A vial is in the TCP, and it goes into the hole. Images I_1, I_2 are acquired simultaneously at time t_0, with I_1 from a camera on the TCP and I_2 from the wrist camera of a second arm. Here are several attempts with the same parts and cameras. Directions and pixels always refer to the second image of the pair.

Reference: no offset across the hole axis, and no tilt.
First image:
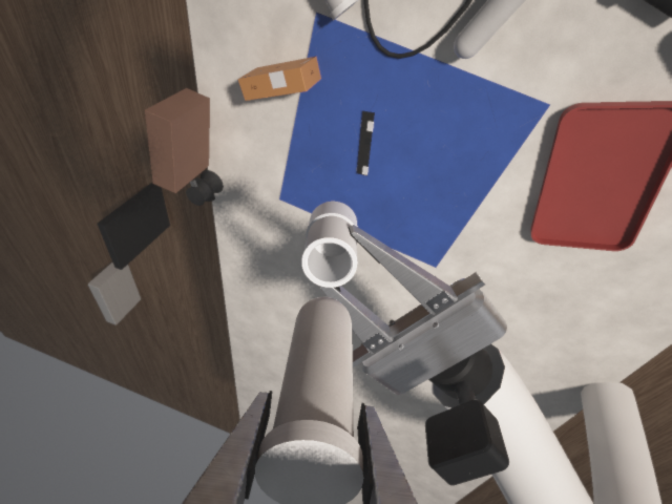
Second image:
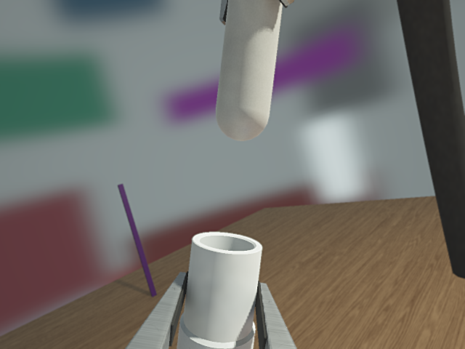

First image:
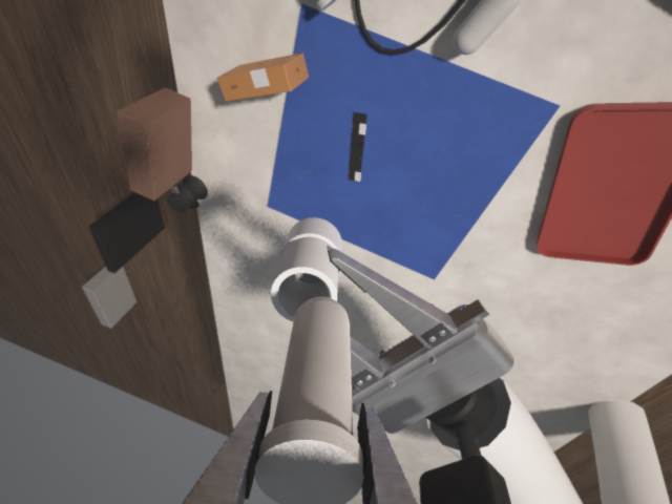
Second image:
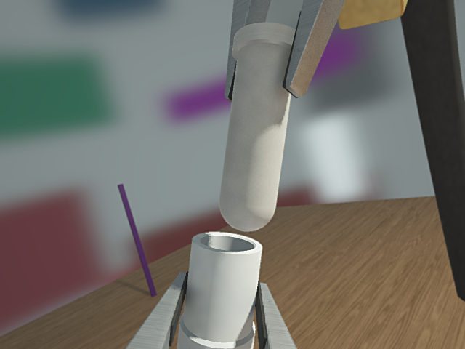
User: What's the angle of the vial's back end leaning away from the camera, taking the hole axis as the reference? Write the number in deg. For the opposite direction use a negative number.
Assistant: 0
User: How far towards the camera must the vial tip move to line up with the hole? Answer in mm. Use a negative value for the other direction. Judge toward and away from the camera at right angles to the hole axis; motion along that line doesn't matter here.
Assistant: -7.8

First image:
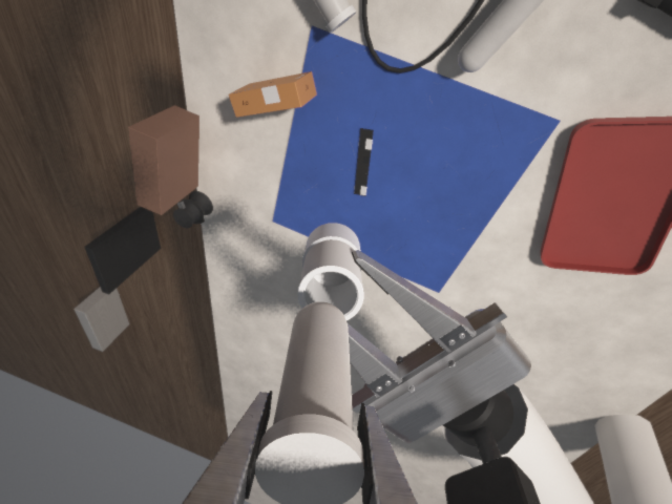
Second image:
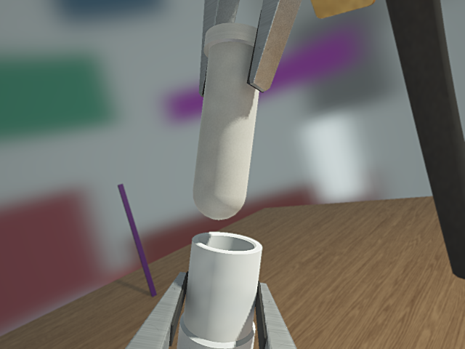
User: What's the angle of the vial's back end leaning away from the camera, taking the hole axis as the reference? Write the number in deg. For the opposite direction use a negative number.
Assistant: 0
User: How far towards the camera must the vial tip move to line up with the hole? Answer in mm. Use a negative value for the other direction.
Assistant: -1.0

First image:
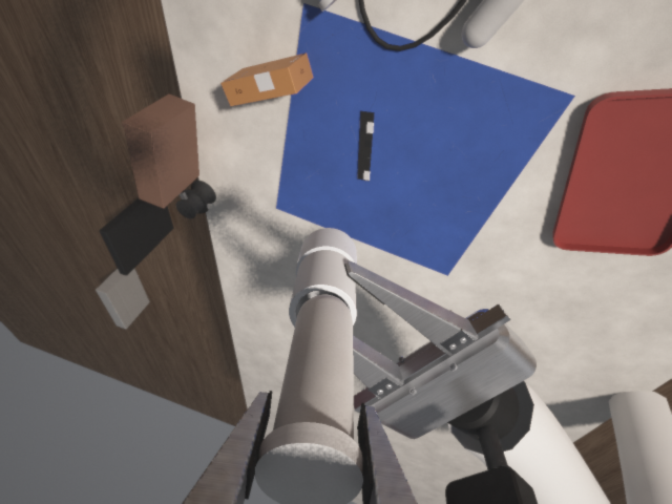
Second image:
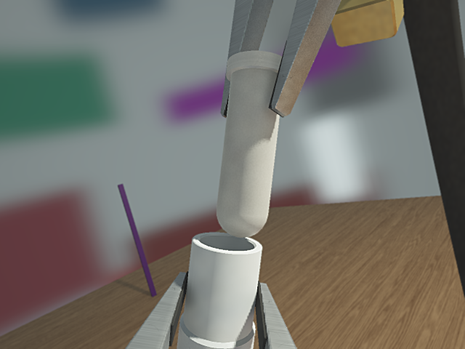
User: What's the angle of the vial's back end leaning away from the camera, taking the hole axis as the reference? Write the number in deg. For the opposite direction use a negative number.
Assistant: 0
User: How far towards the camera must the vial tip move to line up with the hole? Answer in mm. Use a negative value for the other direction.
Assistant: +3.4
